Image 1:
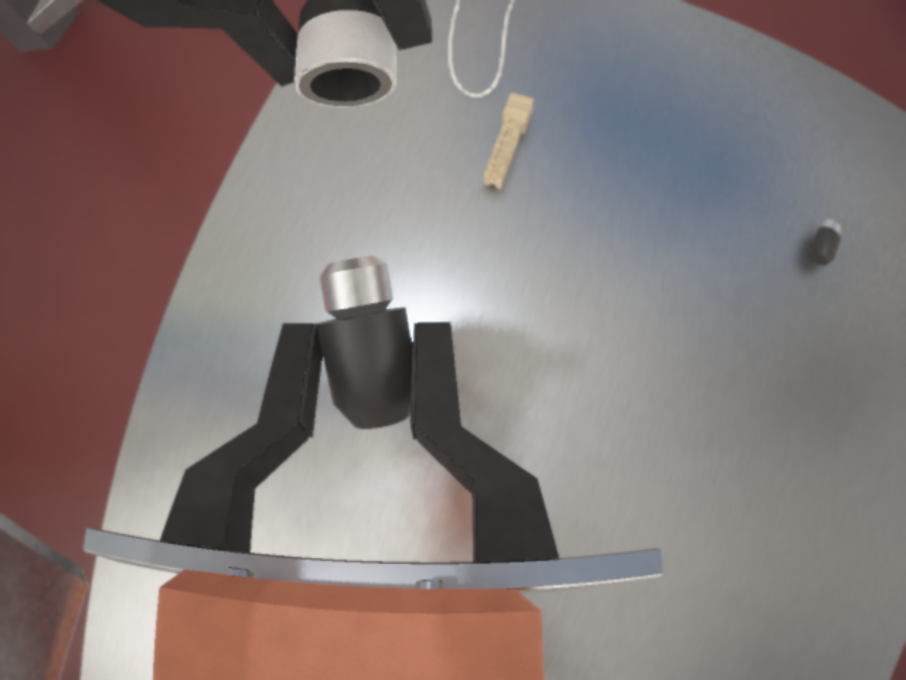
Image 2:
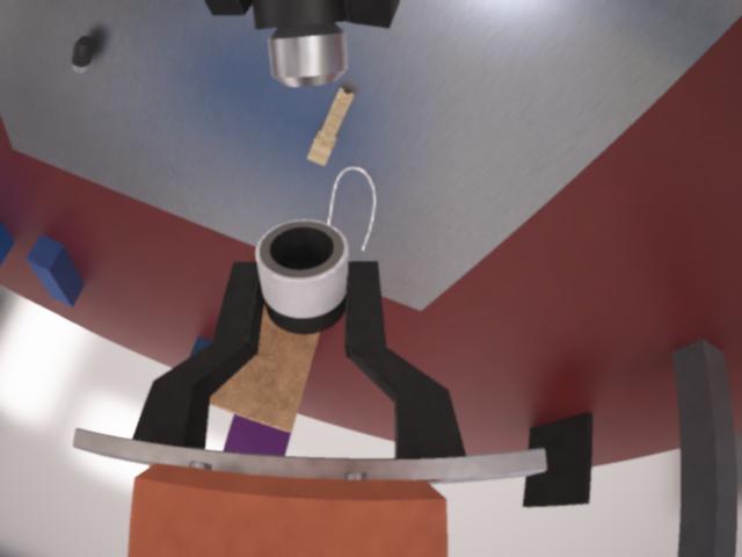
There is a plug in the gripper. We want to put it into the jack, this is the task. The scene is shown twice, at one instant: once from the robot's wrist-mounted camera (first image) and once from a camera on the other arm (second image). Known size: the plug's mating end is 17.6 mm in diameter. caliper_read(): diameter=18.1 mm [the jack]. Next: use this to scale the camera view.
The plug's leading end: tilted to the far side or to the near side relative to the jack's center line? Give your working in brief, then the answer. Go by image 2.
Leading end at x=310, y=81
10 mm back along its center line: x=307, y=40
If it were straight, that would be at x=310, y=41
The difference has a component of 1.5 px to the far side
At about 0.95 px/mm, that's 1.5 / 0.95 = 1.6 mm
Its back end leans asin(1.6 / 10) = 9° that way, so its leading end points to the near side
So: Near side
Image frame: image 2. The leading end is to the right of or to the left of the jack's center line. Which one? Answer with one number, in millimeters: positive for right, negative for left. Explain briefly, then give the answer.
Leading end at x=310, y=81, jack at x=301, y=247
Gap along the axis ≈ 44.3 mm
Pushed straight in, it lands at x=314, y=227
Its miss has a component of 13.7 px right
Scale that way ≈ 3.49 px/mm
Offset = 13.7 / 3.49 = 3.9 mm
So: 3.9
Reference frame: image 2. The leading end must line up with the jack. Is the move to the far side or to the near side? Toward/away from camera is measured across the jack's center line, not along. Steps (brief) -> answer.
Image 2: leading end at x=310, y=81, jack at x=301, y=247
Image 1: leading end at x=351, y=260, jack at x=345, y=85
Let g be the gap along the axis, d the offset away from image 2's camera, and s the offset to the right in image 2
s ≈ 3.9 mm
In image 2 it looks 38.7 mm out along the axis: 0.75 g + 0.66 d - 0.02 s = 38.7
In image 1 it looks 1.5 mm across the axis (right is positive): 0.56 d - 0.83 s = 1.5
Solving: g = 44.3 mm, d = 8.5 mm
So: Near side
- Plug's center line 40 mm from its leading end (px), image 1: x=380, y=414
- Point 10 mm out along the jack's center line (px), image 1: x=344, y=120
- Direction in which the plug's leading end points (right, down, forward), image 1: [-0.17, -0.98, -0.13]
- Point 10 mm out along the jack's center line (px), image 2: x=299, y=218
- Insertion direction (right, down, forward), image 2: [-0.06, 0.69, 0.72]
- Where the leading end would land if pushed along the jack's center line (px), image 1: x=350, y=101
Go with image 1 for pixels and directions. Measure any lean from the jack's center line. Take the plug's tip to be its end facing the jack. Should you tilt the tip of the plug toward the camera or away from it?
away
